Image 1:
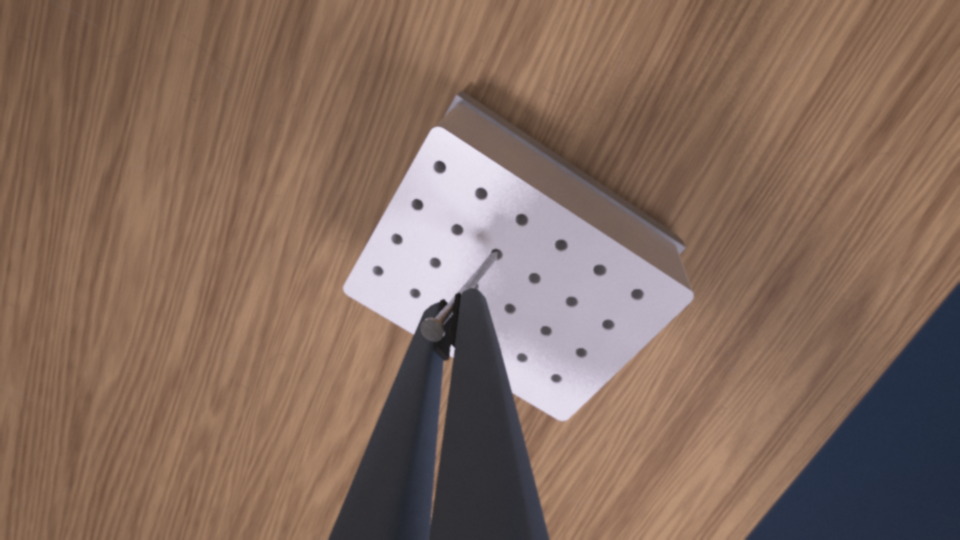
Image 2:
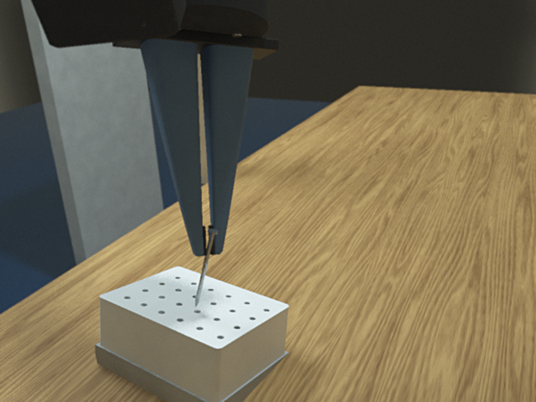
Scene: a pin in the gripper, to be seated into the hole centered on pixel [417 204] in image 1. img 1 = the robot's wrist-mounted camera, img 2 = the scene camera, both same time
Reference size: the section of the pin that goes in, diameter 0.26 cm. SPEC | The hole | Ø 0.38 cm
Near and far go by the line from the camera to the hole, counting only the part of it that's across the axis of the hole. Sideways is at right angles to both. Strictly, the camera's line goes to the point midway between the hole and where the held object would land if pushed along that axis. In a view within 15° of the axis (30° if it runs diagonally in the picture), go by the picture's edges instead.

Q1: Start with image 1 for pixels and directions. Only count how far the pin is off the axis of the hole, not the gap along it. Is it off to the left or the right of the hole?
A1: right
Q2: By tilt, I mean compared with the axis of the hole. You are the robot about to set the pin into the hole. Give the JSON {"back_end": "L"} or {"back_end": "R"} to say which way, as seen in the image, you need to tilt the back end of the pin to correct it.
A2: {"back_end": "R"}
